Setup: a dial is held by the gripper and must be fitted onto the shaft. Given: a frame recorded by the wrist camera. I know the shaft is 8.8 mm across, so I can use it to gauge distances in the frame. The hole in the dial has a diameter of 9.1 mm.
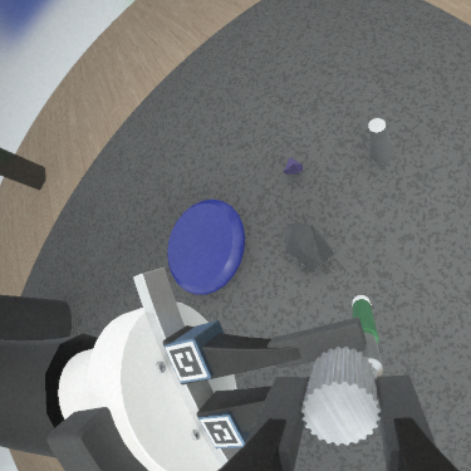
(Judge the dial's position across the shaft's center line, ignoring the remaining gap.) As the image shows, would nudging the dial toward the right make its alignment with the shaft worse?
No
